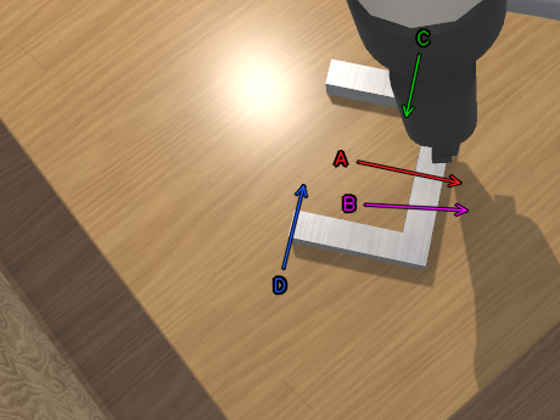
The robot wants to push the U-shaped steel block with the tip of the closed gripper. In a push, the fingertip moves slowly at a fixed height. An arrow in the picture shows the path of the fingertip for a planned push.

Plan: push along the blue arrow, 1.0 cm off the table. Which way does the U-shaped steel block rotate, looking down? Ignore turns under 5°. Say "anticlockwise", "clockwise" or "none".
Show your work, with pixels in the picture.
The push goes from (283, 268) to (303, 186).
In the picture, it goes mostly up.
The center of mass is at (393, 166).
The push's line passes left of the center of mass.
Pushing up, left of the center of mass, turns it clockwise.
Answer: clockwise
